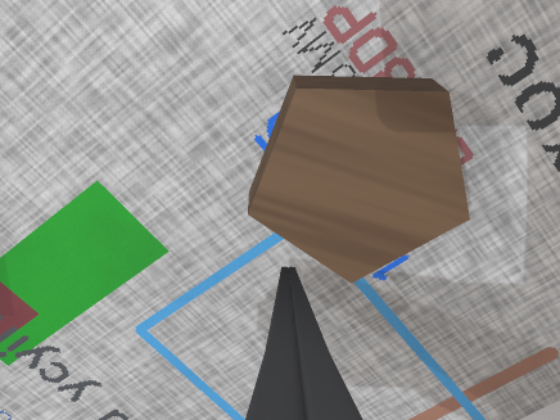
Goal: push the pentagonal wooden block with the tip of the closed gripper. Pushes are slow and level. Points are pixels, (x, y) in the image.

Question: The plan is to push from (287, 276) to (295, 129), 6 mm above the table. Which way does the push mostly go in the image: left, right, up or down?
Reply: up

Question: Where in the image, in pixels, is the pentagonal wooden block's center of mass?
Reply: (357, 173)

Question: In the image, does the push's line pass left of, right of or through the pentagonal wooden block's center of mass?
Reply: Left of it

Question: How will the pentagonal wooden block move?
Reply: It slides, and turns clockwise by about 40° (seen from above).
